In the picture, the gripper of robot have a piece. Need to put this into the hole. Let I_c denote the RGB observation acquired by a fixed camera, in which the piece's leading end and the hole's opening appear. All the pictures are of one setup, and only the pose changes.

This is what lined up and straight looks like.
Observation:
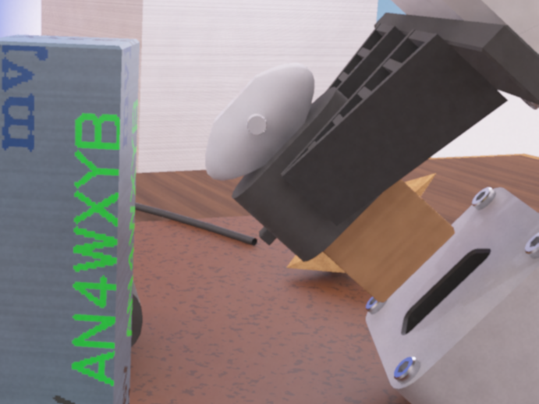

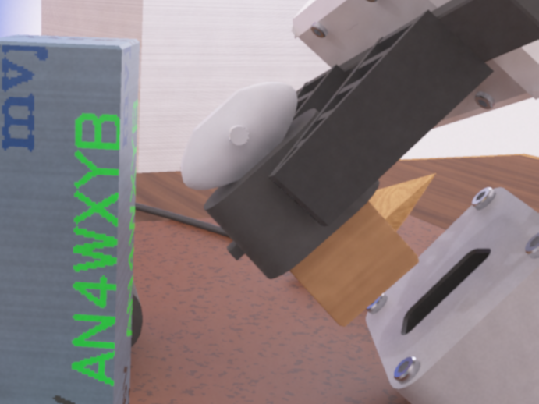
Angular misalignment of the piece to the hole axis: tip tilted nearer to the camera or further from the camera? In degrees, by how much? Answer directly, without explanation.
1° further
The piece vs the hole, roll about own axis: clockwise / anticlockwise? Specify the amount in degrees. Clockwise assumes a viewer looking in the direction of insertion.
7° anticlockwise
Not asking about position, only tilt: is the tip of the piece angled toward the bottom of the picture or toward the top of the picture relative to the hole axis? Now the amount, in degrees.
6° down
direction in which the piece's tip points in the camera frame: [0.67, 0.73, 0.09]
